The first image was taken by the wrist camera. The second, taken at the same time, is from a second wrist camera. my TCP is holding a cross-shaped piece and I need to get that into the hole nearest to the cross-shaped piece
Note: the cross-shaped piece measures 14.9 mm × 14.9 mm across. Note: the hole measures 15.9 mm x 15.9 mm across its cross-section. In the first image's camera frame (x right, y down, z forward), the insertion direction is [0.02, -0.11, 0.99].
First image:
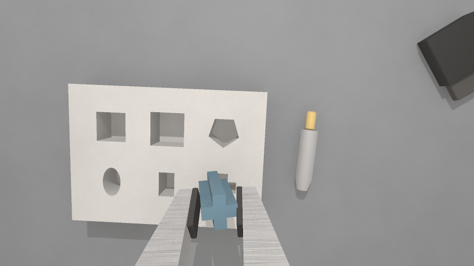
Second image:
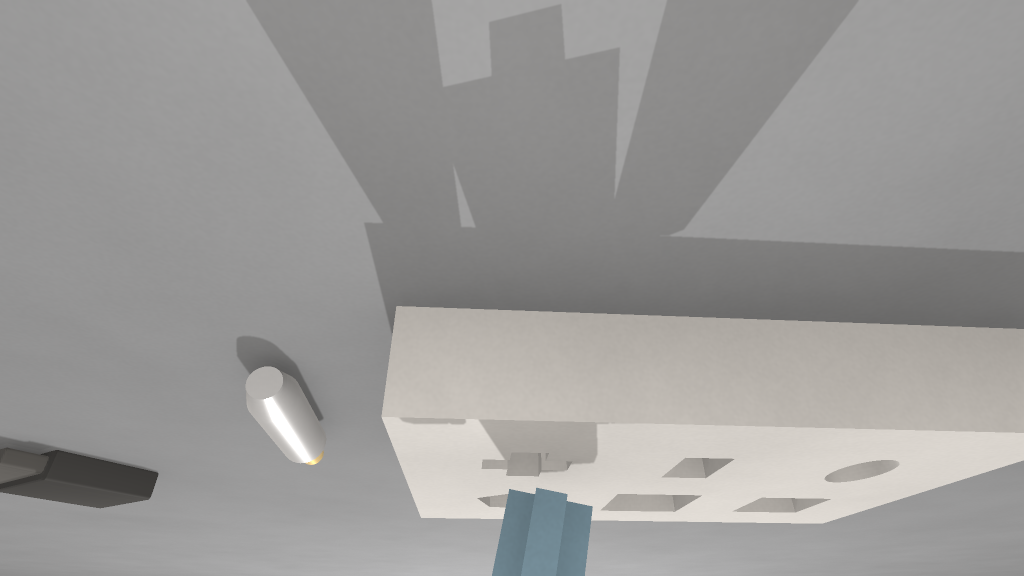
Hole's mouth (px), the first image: (221, 187)
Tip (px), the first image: (212, 184)
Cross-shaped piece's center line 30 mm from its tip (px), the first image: (218, 207)
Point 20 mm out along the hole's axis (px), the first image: (218, 200)
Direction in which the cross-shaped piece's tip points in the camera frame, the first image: [-0.18, -0.12, 0.98]
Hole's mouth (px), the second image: (526, 465)
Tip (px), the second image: (549, 501)
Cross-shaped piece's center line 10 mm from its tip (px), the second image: (540, 561)
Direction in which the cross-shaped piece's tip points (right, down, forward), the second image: [0.20, -0.81, 0.55]
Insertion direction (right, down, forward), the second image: [0.00, -0.84, 0.54]
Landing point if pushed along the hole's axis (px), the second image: (548, 470)
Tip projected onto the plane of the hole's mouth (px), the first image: (213, 181)
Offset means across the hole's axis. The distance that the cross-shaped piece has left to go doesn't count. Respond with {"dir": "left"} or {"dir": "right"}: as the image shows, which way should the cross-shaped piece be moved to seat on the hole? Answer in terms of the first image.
{"dir": "right"}
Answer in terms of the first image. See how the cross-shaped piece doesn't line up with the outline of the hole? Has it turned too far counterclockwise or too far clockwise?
counterclockwise
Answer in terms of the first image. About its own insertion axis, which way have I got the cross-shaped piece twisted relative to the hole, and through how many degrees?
Counterclockwise, through 5 degrees.
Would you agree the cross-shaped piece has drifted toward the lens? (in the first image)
Yes
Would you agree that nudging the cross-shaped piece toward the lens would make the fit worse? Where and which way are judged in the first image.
Yes
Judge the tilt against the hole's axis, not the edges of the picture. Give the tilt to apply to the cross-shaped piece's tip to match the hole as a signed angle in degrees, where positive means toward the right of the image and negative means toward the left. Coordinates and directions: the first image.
+11°
